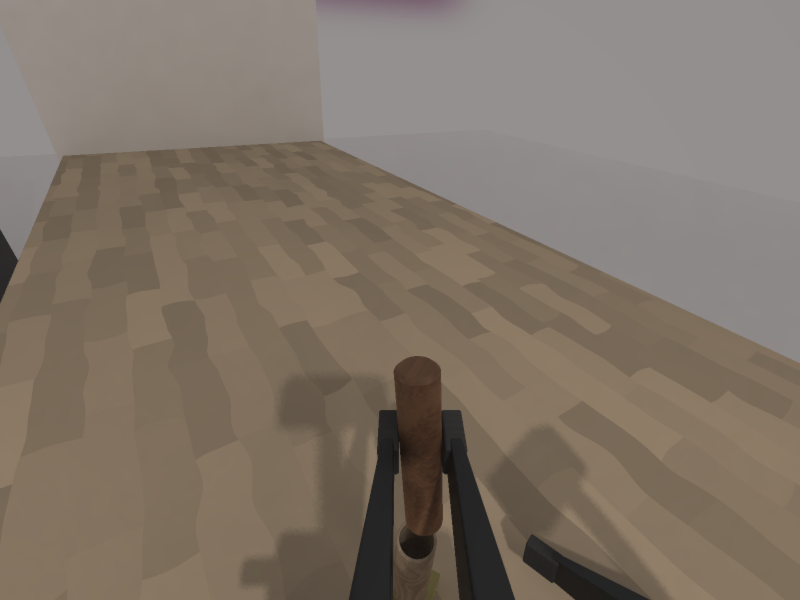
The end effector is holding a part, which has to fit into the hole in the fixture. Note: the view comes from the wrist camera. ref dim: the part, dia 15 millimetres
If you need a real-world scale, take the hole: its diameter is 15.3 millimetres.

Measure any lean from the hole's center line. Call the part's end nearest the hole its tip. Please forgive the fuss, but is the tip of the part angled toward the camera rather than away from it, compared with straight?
Yes

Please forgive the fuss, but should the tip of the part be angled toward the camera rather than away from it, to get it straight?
No

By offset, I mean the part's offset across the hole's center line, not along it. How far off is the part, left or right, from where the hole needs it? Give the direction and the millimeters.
1.8 mm right

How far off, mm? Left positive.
-1.8 mm

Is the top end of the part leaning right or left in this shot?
Left.

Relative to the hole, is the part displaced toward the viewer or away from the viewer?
Toward the viewer

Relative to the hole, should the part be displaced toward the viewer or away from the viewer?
Away from the viewer

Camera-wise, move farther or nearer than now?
Farther
